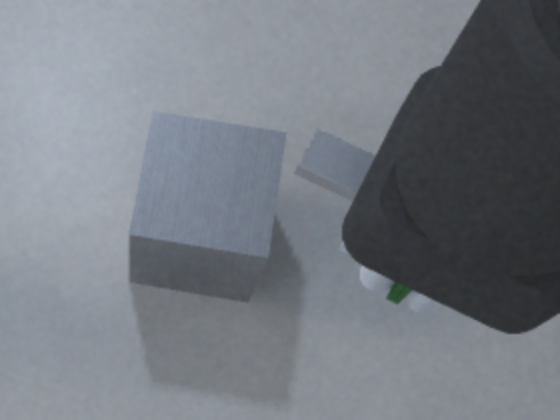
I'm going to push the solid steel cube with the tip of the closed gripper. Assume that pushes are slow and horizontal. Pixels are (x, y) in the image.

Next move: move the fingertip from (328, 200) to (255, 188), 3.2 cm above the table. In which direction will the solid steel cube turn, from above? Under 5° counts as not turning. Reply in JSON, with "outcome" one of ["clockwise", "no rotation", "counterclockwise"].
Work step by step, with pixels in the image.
In the image, it goes mostly left.
The center of mass is at (203, 211). Projected to the push's height, it's at (204, 204).
The push's line passes above the center of mass.
Pushing left, above the center of mass, turns it counterclockwise.
Answer: {"outcome": "counterclockwise"}
